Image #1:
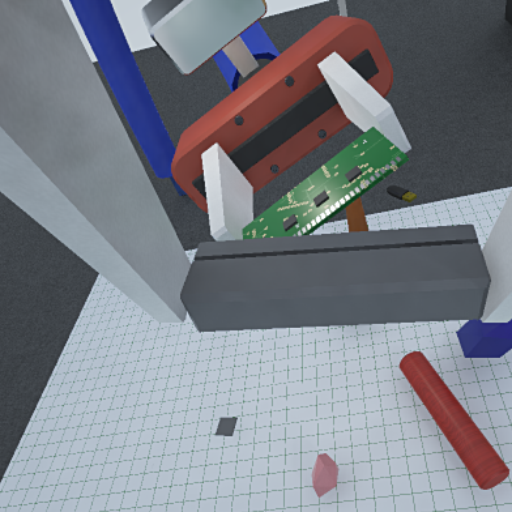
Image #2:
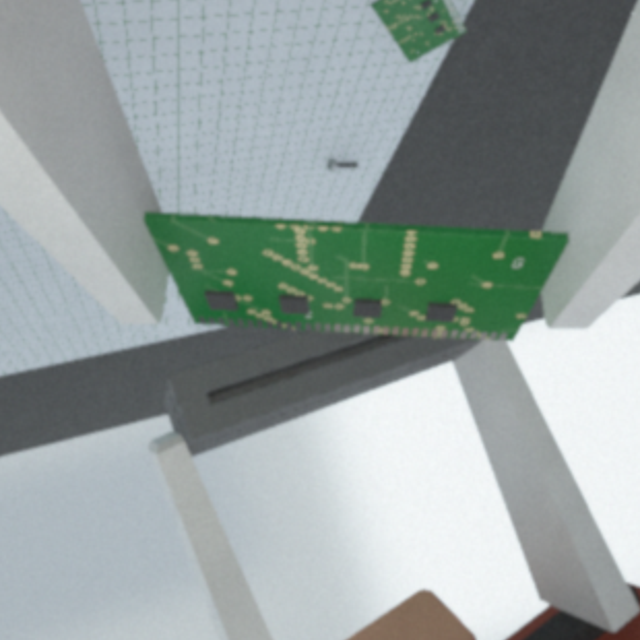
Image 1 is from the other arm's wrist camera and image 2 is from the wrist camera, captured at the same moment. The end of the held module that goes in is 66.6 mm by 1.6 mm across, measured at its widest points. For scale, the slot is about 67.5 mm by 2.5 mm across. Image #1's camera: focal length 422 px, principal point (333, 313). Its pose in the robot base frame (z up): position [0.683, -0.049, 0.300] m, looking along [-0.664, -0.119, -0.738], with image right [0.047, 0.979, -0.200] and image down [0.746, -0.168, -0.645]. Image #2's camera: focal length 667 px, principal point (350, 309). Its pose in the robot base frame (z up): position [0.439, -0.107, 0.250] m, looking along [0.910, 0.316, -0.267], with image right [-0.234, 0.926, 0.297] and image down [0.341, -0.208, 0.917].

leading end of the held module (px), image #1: (323, 221)
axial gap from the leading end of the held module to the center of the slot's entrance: 17 mm
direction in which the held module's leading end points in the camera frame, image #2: [0.00, 0.44, 0.90]
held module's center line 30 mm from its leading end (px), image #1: (309, 189)

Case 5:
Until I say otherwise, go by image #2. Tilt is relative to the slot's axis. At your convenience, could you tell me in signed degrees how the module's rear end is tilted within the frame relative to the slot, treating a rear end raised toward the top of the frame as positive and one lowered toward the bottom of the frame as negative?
+3°

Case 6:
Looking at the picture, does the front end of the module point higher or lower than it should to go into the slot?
lower
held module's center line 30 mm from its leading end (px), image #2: (354, 256)
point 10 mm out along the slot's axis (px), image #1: (335, 232)

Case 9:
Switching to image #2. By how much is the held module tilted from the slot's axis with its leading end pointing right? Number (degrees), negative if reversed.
17

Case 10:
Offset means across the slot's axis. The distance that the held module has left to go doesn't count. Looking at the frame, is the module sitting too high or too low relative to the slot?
Too low
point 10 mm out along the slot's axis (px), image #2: (360, 336)

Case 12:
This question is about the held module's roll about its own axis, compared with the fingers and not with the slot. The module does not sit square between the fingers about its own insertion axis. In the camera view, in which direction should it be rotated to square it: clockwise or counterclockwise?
Counterclockwise

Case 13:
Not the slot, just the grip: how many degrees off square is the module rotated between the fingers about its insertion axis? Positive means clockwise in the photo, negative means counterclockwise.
3°
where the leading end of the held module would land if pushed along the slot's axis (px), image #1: (321, 254)
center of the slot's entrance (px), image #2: (347, 350)

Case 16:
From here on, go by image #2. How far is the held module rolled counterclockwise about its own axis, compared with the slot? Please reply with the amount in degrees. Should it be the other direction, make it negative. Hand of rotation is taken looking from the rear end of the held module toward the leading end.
-28
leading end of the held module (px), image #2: (353, 329)
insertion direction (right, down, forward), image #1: [-0.03, 0.74, -0.67]
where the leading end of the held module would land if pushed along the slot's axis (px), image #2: (331, 355)
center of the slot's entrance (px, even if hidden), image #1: (334, 253)

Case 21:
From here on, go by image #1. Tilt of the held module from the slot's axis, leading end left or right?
right

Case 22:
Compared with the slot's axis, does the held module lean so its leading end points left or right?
right
